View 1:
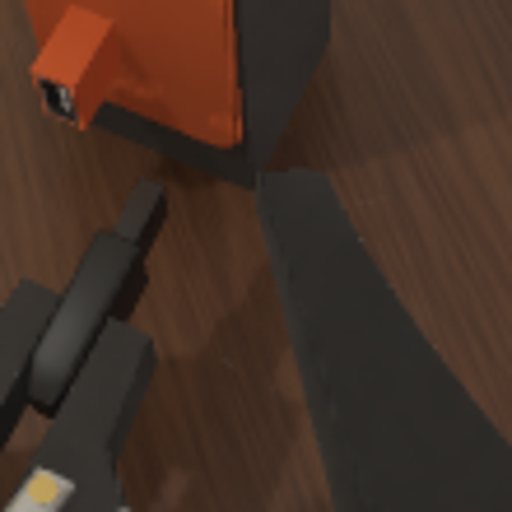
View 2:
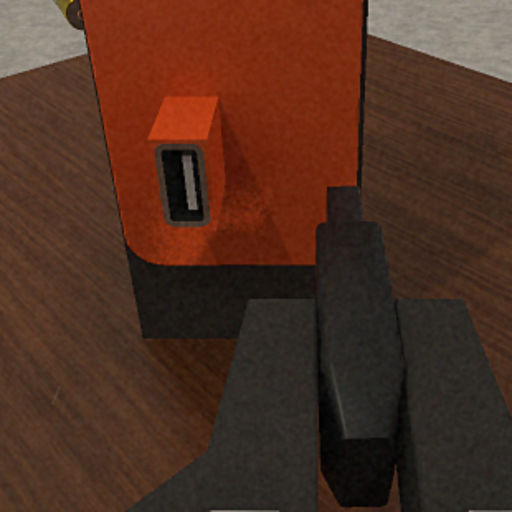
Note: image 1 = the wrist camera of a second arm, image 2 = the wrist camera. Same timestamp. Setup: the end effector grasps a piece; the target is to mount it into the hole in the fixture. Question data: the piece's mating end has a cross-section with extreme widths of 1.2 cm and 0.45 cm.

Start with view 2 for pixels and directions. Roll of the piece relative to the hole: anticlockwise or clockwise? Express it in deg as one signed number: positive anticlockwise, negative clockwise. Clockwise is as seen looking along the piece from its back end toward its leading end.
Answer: 0
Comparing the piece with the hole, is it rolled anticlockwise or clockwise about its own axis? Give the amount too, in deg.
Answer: 0°
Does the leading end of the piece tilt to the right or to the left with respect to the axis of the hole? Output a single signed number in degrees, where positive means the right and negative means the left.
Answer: -1
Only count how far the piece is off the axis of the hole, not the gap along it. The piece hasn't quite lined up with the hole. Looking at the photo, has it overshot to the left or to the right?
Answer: It has overshot to the right.
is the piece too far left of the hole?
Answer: no
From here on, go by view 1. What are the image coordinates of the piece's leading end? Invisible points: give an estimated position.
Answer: (155, 194)
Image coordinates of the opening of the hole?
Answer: (58, 100)
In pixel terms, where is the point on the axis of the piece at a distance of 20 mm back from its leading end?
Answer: (103, 294)
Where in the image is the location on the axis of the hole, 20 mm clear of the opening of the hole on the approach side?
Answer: (2, 193)
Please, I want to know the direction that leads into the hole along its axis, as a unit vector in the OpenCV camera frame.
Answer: [0.43, -0.74, 0.52]
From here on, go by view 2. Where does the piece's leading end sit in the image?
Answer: (342, 221)
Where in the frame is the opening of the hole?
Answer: (183, 186)
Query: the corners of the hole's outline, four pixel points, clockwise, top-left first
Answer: (160, 149), (196, 149), (204, 221), (170, 221)
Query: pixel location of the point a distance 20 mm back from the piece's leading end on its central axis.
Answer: (350, 315)
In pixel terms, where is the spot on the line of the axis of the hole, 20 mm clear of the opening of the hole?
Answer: (159, 267)
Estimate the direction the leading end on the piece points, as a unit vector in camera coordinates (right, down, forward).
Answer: [-0.02, -0.57, 0.82]
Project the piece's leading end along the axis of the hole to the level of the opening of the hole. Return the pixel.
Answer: (340, 188)
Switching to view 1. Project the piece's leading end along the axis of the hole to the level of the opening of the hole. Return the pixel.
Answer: (178, 153)
